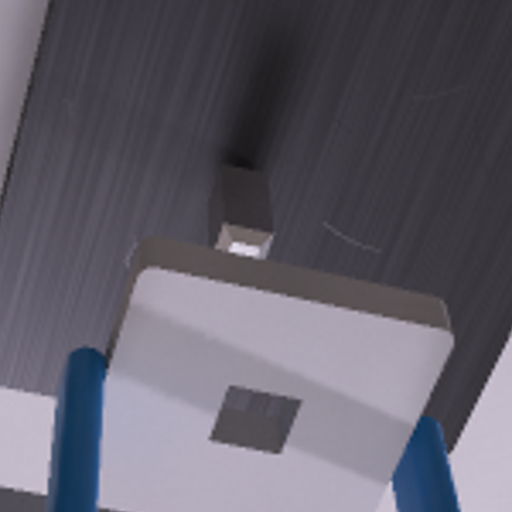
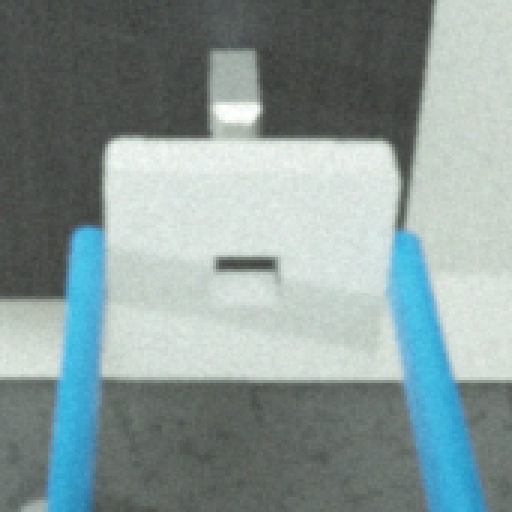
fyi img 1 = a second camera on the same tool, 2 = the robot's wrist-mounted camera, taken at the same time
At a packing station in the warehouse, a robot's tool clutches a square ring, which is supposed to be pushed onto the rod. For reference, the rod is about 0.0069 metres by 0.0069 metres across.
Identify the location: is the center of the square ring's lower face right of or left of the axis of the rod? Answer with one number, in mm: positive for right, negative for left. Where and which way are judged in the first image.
0.1
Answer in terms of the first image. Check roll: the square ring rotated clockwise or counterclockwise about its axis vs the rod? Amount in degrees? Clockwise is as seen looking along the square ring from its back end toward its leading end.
0°
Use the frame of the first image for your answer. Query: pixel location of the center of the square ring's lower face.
(252, 384)
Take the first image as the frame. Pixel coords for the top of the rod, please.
(242, 256)
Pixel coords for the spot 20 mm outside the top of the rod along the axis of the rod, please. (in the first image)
(249, 356)
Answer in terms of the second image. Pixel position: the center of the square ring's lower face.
(244, 247)
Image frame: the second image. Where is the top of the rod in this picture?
(236, 130)
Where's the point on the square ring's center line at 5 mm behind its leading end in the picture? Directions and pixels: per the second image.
(246, 274)
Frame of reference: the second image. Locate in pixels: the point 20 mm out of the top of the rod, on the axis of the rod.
(243, 221)
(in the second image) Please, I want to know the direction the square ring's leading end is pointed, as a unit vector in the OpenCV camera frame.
[-0.01, -0.51, 0.86]
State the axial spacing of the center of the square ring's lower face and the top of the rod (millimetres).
25.0
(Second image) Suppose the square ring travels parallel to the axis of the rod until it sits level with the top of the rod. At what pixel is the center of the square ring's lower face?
(236, 131)
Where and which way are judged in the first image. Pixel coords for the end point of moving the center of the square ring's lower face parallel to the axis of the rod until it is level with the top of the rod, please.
(242, 255)
